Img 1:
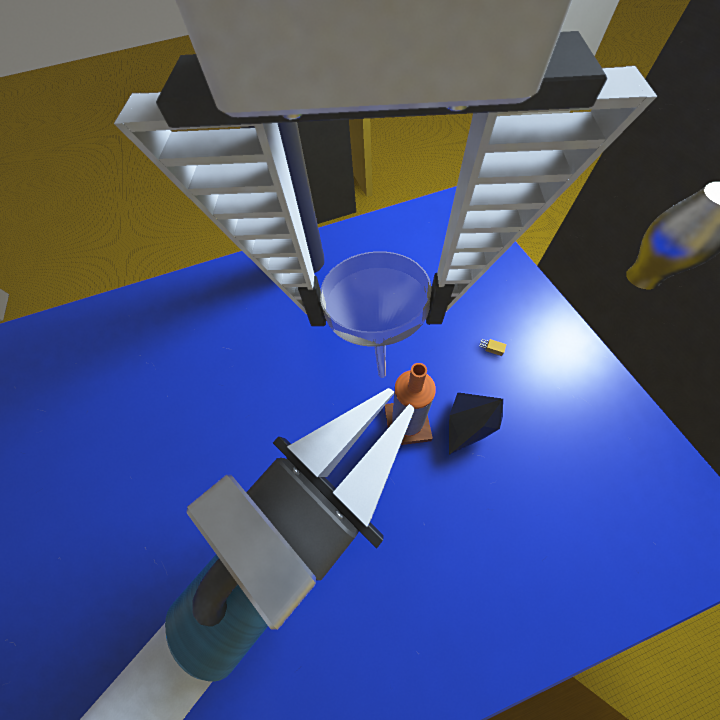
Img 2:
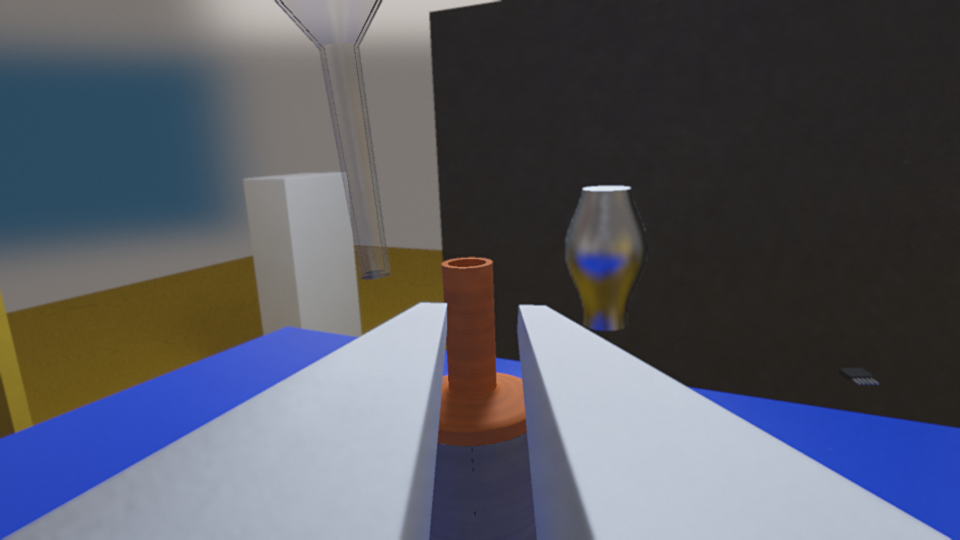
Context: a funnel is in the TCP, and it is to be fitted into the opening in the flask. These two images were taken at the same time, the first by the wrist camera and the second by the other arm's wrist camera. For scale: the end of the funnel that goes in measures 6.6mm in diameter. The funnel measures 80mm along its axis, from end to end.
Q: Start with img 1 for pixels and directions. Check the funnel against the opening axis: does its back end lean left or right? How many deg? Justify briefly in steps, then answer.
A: Tip at (382, 374)
50 mm back along its center line: (378, 328)
If it were straight, that would be at (381, 334)
The difference has a component of 4.5 px left
At about 1.88 px/mm, that's 4.5 / 1.88 = 2.4 mm
Its back end leans asin(2.4 / 50) = 3° that way, so its tip points right
Final answer: Left, 3 degrees
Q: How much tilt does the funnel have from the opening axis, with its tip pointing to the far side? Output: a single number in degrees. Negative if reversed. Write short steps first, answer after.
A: Tip at (382, 374)
50 mm back along its center line: (378, 328)
If it were straight, that would be at (381, 334)
The difference has a component of 5.8 px to the far side
At about 1.59 px/mm, that's 5.8 / 1.59 = 3.6 mm
Its back end leans asin(3.6 / 50) = 4° that way, so its tip points to the near side
Final answer: -4
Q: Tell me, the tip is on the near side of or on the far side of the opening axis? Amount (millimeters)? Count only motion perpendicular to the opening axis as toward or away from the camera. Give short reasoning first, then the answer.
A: Img 1: tip at (382, 374), opening at (419, 369)
Img 2: tip at (375, 276), opening at (467, 262)
Let g be the gap along the axis, d the offset away from img 1's camera, and s the offset to the right in img 1
s ≈ -23.9 mm
In img 1 it looks -8.2 mm out along the axis: 0.45 g + 0.89 d + 0.11 s = -8.2
In img 2 it looks -1.7 mm out along the axis: 0.98 g + 0.17 d + 0.11 s = -1.7
Solving: g = 2.2 mm, d = -7.4 mm
Final answer: Near side, 7.4 mm
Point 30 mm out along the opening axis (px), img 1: (423, 347)
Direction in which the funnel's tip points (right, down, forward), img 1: [0.10, 0.54, 0.84]
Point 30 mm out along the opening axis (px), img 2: (460, 116)
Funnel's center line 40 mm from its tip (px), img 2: (338, 41)
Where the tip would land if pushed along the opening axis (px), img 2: (376, 288)
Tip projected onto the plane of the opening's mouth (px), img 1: (382, 375)
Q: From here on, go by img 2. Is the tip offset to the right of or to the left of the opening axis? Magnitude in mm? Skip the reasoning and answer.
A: Left, 17.8 mm
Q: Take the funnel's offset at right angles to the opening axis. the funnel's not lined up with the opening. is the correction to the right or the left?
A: to the right
